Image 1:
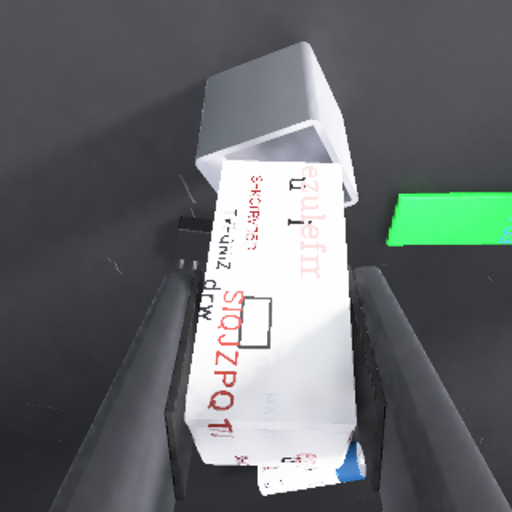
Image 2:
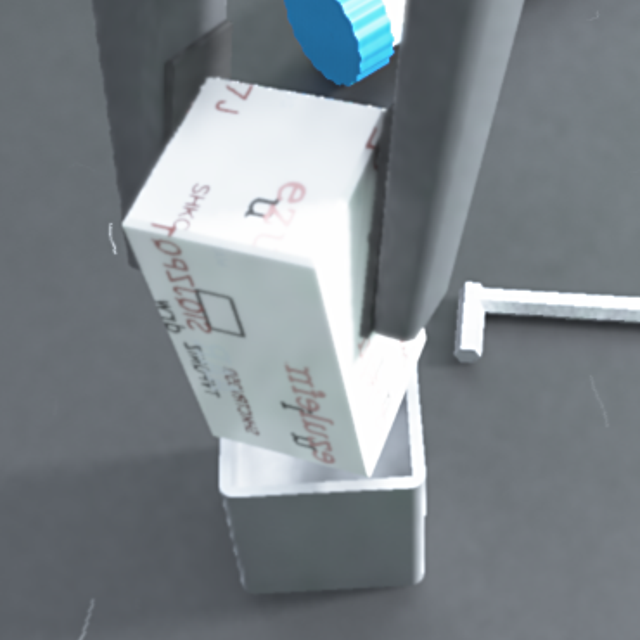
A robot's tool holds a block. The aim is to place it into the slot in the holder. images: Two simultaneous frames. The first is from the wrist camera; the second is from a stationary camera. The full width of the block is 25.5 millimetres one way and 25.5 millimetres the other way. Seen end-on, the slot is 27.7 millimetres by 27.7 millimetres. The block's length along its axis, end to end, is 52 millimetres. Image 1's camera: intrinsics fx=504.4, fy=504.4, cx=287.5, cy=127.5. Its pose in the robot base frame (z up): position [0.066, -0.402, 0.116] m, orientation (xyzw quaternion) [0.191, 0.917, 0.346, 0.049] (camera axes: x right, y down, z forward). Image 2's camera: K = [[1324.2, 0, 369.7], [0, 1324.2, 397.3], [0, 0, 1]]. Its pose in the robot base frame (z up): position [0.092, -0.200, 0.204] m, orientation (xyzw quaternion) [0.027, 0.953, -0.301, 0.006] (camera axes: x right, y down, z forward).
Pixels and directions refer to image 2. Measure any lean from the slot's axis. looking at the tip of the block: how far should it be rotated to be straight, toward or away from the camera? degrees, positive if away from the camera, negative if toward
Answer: -2°
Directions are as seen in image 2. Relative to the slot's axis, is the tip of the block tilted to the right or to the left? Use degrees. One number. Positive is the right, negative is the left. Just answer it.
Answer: 6
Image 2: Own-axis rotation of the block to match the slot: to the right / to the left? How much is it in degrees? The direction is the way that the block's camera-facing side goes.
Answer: Right, 23 deg
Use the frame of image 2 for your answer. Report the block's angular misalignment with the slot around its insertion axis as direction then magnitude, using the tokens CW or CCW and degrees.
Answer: CW 23
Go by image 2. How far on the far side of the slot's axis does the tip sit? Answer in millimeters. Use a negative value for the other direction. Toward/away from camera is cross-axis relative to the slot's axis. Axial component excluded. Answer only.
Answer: 0.2
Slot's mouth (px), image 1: [280, 182]
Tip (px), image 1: [282, 195]
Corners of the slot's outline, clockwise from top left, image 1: [201, 162], [313, 124], [352, 200], [253, 230]
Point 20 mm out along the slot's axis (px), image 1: [283, 251]
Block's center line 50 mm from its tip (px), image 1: [271, 437]
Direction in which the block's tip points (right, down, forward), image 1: [0.03, -0.71, 0.70]
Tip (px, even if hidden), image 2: [321, 389]
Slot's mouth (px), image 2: [319, 407]
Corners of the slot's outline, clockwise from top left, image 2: [232, 341], [402, 332], [413, 477], [230, 487]
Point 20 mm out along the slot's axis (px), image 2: [311, 328]
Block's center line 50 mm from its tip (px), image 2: [260, 172]
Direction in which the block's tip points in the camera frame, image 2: [0.12, 0.53, 0.84]
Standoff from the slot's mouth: 4.4 mm
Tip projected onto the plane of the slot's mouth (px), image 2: [322, 405]
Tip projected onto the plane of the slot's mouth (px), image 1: [281, 181]
